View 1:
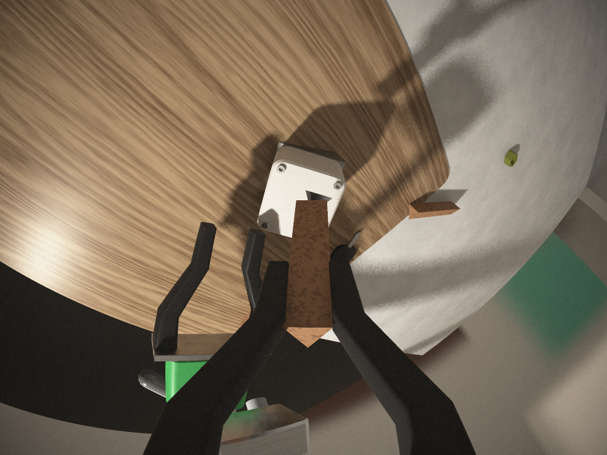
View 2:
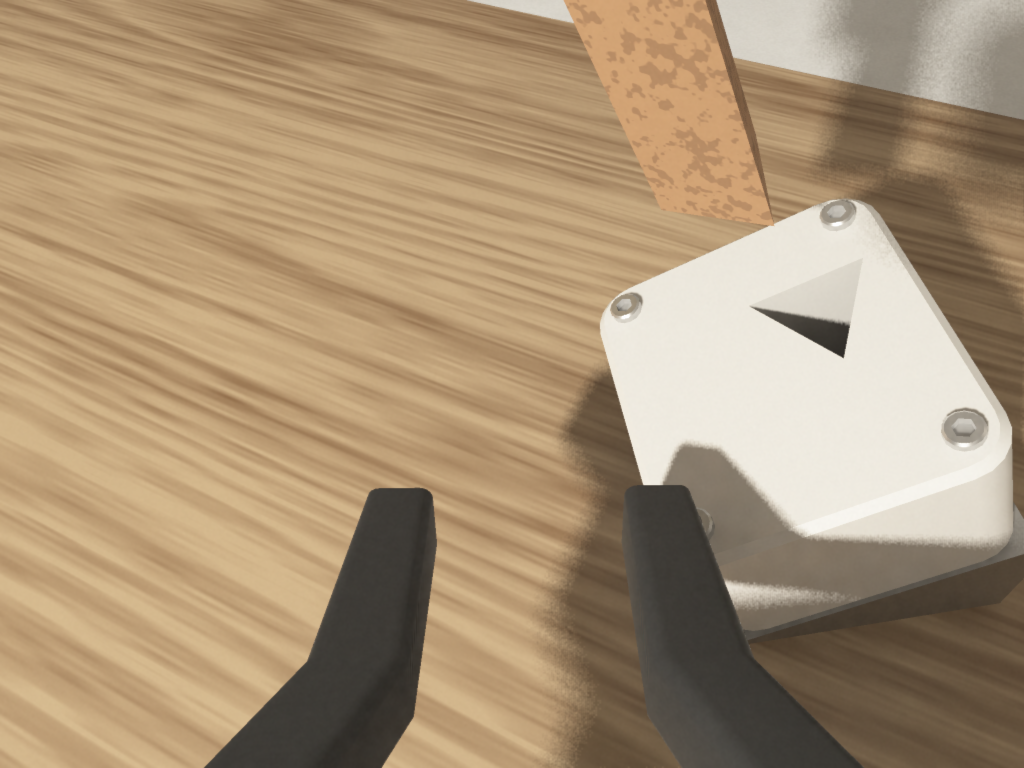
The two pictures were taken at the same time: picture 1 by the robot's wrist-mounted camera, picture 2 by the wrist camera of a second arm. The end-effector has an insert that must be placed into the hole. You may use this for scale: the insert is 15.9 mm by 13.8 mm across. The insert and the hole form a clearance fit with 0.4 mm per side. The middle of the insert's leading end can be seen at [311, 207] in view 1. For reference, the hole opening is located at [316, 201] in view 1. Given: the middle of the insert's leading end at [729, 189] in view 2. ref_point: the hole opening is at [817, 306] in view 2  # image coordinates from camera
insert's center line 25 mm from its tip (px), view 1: [310, 237]
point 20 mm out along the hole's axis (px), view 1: [317, 218]
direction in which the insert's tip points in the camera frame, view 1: [0.04, -0.61, 0.79]
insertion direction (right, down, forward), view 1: [0.02, -0.55, 0.83]
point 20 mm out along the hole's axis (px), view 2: [789, 214]
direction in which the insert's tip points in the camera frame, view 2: [0.43, 0.46, 0.78]
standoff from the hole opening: 22.1 mm
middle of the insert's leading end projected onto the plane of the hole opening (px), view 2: [766, 289]
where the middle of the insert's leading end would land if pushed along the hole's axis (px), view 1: [311, 189]
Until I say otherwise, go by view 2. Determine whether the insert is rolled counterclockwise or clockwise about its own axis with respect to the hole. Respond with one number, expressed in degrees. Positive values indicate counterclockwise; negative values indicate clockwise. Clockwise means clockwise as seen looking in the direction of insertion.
+19
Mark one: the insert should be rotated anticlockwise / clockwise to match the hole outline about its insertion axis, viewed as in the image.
clockwise
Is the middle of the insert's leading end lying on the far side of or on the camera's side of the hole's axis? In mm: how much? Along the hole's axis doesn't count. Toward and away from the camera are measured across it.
6.0 mm to the far side
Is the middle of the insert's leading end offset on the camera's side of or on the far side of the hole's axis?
far side
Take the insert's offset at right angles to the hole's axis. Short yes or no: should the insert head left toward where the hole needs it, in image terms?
No
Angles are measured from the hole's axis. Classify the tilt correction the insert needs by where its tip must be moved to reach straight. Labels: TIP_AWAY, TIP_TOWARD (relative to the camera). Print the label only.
TIP_TOWARD
